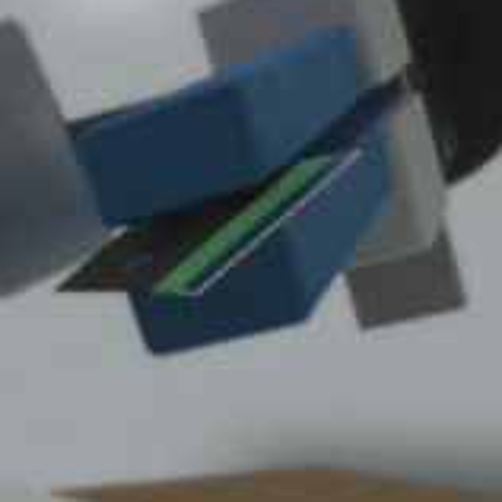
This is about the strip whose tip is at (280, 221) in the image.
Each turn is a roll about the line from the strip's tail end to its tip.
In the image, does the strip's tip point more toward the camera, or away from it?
toward
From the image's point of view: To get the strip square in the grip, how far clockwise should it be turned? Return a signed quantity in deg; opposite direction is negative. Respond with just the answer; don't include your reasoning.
16.4
